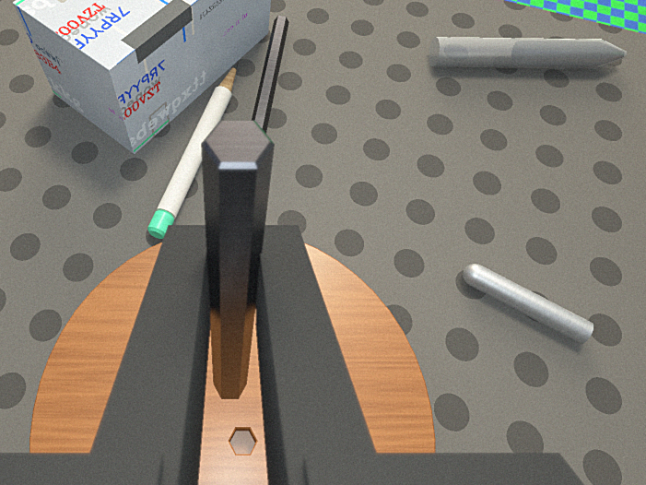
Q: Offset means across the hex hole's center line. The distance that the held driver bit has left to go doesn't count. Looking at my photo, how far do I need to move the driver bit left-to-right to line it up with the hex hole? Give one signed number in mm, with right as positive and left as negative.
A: +3.4 mm
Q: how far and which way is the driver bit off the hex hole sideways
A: 3.4 mm left
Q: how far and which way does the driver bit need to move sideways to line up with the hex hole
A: 3.4 mm right
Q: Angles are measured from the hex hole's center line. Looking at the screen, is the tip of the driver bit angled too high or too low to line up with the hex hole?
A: Too low
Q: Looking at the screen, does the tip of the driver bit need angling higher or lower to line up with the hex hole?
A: Higher
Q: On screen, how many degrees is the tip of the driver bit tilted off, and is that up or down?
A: 7°, down
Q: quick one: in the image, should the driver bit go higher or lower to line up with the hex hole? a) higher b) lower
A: b
